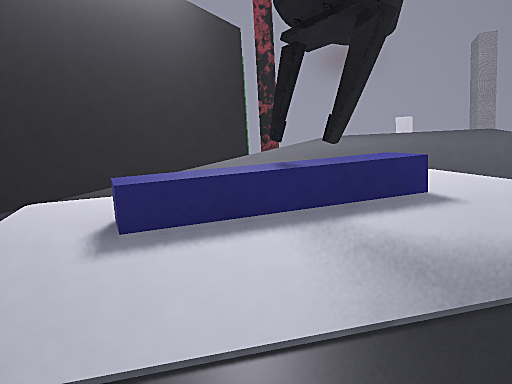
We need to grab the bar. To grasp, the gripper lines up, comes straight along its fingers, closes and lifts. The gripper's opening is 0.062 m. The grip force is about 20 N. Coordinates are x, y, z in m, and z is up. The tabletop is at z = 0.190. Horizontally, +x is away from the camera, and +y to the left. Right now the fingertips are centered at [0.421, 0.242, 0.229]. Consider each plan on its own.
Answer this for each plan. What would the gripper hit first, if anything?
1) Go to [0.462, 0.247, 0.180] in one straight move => The bar
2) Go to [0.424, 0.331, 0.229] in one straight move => Nothing
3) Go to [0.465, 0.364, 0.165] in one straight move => The bar
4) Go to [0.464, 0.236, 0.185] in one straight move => The bar
